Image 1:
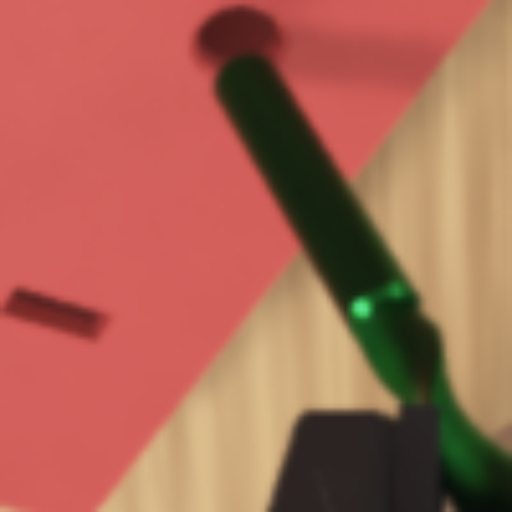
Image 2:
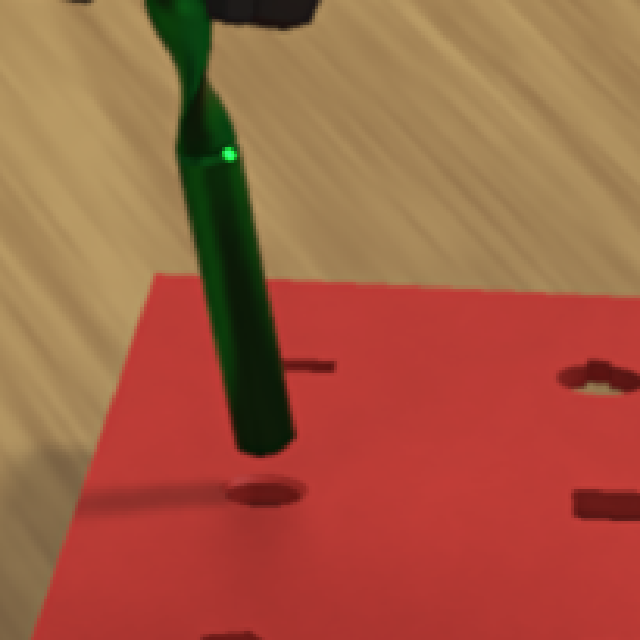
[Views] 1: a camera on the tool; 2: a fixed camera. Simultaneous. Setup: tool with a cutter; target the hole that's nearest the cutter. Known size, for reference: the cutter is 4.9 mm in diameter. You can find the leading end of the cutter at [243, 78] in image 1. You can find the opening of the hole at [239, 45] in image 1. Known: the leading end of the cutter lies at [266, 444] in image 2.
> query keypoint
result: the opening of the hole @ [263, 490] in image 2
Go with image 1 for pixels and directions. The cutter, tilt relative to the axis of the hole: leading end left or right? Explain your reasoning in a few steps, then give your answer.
Leading end at [243, 78]
30 mm back along its center line: [418, 369]
If it were straight, that would be at [298, 405]
The difference has a component of 123.8 px right
At about 17.12 px/mm, that's 123.8 / 17.12 = 7.2 mm
Its tail end leans asin(7.2 / 30) = 14° that way, so its leading end points left
So: left

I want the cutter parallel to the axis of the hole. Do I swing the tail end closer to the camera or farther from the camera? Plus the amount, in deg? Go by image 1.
1° farther

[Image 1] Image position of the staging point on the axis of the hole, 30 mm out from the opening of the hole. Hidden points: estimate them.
[293, 358]

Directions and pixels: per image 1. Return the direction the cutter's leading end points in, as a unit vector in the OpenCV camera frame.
[-0.43, -0.68, 0.60]

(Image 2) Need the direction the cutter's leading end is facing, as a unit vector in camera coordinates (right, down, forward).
[0.10, 0.87, 0.48]

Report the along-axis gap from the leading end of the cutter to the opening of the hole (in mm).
3.8

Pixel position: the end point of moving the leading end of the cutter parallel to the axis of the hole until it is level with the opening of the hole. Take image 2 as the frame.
[265, 490]

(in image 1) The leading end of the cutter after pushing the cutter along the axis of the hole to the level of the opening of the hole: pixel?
[237, 44]
